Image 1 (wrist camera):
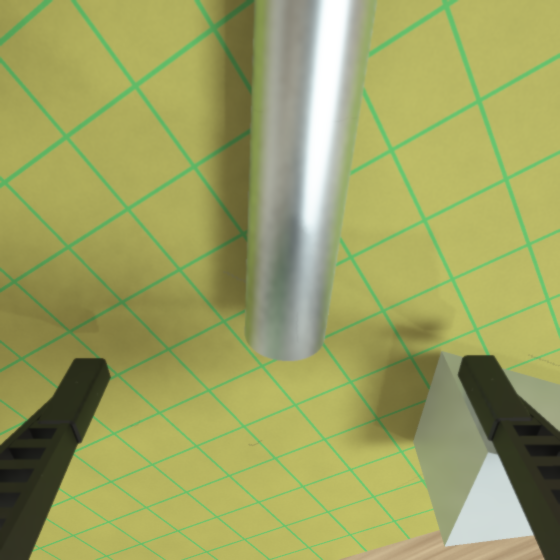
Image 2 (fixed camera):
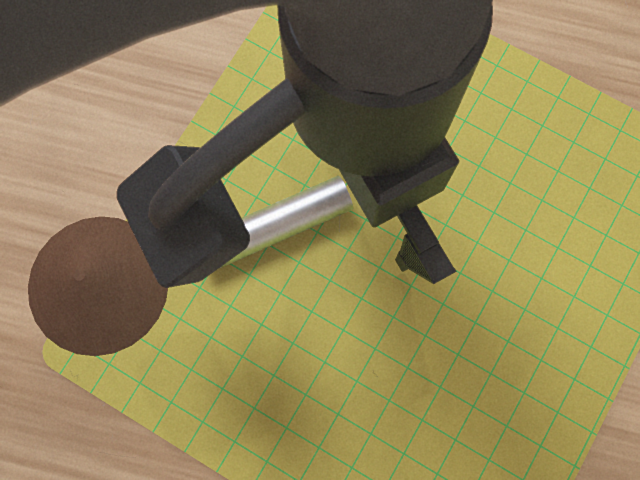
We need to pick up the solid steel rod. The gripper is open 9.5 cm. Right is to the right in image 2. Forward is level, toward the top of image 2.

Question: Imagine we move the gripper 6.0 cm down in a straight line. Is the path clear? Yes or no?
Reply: No
